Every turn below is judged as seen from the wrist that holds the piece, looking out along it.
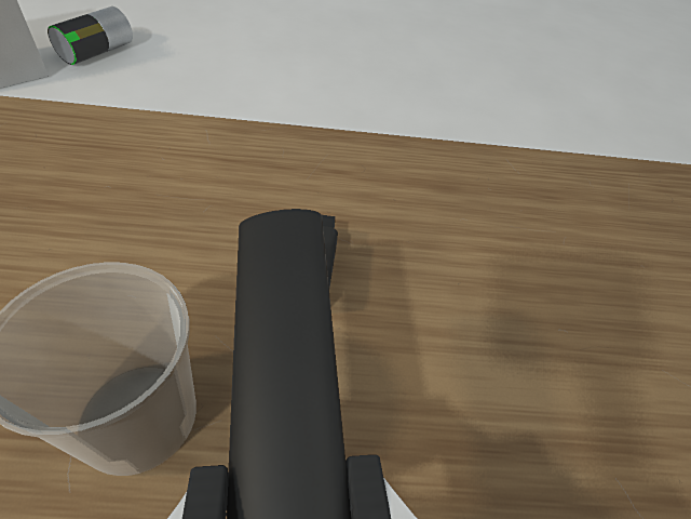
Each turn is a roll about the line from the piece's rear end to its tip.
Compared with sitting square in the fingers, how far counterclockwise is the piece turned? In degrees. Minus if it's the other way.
+11
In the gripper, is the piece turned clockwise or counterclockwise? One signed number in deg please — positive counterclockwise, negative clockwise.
+11
